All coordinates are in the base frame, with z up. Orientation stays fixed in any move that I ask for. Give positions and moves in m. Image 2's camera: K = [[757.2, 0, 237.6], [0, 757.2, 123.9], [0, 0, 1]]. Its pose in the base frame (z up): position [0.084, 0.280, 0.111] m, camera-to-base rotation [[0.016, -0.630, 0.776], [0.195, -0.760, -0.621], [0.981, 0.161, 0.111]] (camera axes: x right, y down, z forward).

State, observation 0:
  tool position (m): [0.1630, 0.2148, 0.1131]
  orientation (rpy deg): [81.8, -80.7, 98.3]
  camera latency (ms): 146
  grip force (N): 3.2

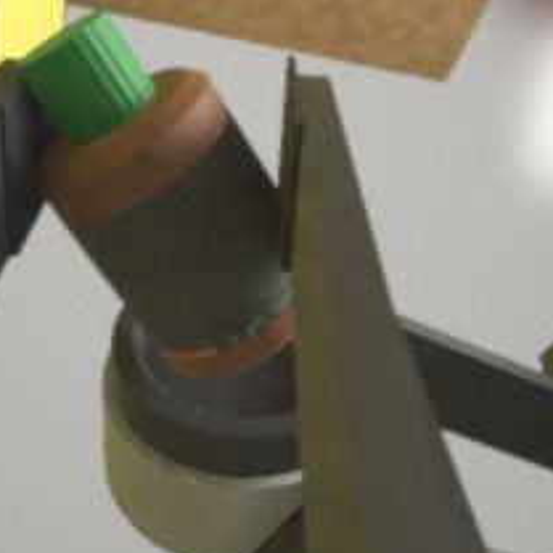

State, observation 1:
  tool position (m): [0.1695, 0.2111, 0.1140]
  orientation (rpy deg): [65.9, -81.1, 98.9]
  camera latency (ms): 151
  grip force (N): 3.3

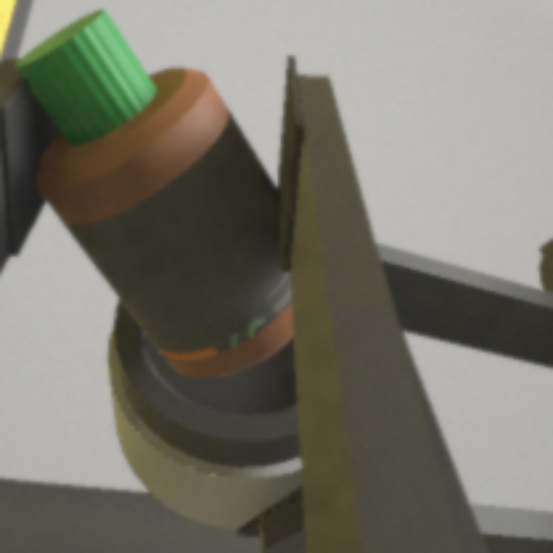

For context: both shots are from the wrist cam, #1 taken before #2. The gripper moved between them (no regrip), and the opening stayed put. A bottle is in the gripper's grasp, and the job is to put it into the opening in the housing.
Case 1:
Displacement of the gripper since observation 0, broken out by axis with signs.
[0.0065, -0.0037, 0.0009]
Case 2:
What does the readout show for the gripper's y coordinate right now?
0.2111 m
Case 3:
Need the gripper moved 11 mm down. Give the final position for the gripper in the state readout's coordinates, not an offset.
[0.1695, 0.2111, 0.1030]
